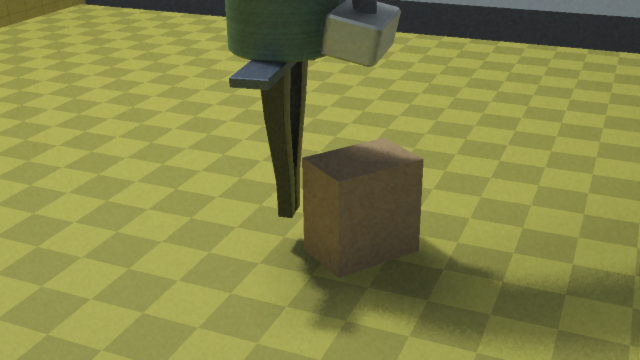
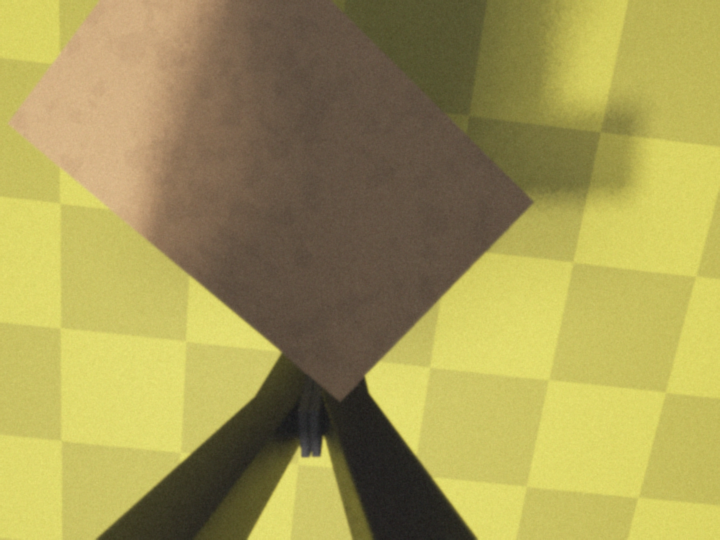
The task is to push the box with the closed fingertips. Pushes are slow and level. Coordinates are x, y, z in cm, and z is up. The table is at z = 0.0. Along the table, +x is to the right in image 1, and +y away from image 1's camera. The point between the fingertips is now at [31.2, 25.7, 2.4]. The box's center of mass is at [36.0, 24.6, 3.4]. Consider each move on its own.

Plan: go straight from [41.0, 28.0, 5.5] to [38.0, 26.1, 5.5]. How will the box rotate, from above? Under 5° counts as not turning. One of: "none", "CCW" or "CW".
none

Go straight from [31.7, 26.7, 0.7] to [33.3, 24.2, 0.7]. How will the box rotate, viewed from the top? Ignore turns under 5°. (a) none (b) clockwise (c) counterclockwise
c

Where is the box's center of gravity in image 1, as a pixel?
[361, 205]
